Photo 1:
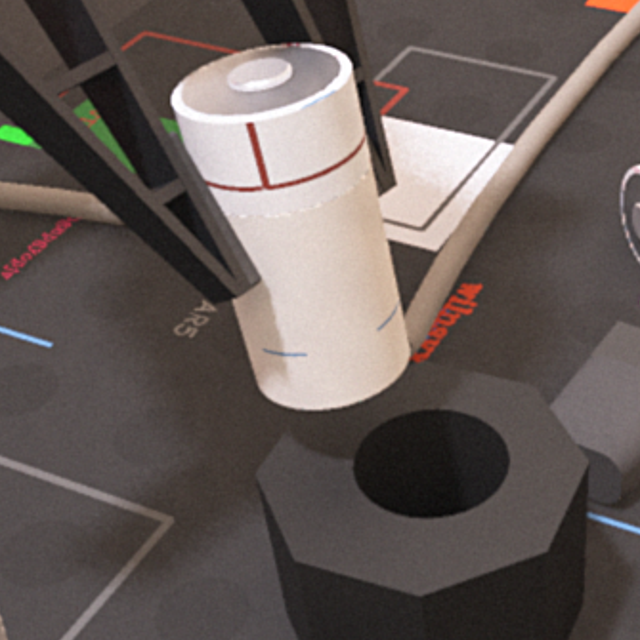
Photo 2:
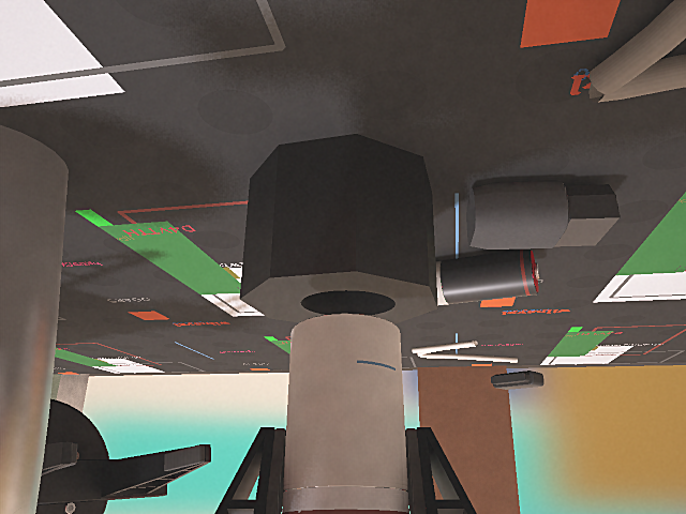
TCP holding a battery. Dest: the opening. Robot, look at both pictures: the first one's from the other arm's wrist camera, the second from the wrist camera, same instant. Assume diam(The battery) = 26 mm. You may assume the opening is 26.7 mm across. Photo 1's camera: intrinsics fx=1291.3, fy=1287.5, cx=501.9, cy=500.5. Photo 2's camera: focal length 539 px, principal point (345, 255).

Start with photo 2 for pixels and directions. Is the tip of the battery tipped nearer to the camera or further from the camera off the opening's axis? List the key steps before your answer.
If it were straight, the battery would be seen about 77° from end-on
It's seen about 69° from end-on
Its back end leans 77 - 69 = 8° nearer to the camera, so its tip points further from the camera
So: Further
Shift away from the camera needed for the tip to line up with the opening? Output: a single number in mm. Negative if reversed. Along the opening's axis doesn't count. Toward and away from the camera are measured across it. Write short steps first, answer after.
Photo 2: tip at (345, 333), opening at (348, 304)
Photo 1: tip at (333, 364), opening at (431, 461)
Let g be the gap along the axis, d the offset away from photo 2's camera, and s the offset to the right in photo 2
s ≈ -0.6 mm
In photo 2 it looks 6.9 mm out along the axis: 0.96 g + 0.27 d = 6.9
In photo 1 it looks -15.0 mm across the axis (right is positive): 0.75 d + 0.66 s = -15.0
Solving: g = 12.7 mm, d = -19.5 mm
So: 19.5
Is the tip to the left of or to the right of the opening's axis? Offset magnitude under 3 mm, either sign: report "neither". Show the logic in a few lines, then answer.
Tip at (345, 333), opening at (348, 304)
Gap along the axis ≈ 12.7 mm
Pushed straight in, it lands at (346, 283)
Its miss has a component of 2.1 px to the left
Scale that way ≈ 3.77 px/mm
Offset = 2.1 / 3.77 = 0.6 mm
So: neither
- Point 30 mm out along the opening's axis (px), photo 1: (419, 321)
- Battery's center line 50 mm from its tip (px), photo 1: (261, 79)
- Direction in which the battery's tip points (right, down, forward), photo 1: [0.12, 0.75, 0.65]
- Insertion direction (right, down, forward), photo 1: [0.02, 0.69, 0.72]
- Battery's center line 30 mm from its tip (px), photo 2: (345, 466)
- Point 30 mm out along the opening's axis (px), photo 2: (346, 415)
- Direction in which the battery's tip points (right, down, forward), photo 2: [0.00, -0.88, 0.48]
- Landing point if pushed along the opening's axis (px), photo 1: (342, 419)
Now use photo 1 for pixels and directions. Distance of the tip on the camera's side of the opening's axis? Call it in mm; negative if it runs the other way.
-13.1
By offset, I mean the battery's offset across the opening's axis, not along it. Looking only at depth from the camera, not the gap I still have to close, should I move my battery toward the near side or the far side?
Toward the near side.
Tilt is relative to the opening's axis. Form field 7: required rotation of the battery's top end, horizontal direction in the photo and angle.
Right, 5°
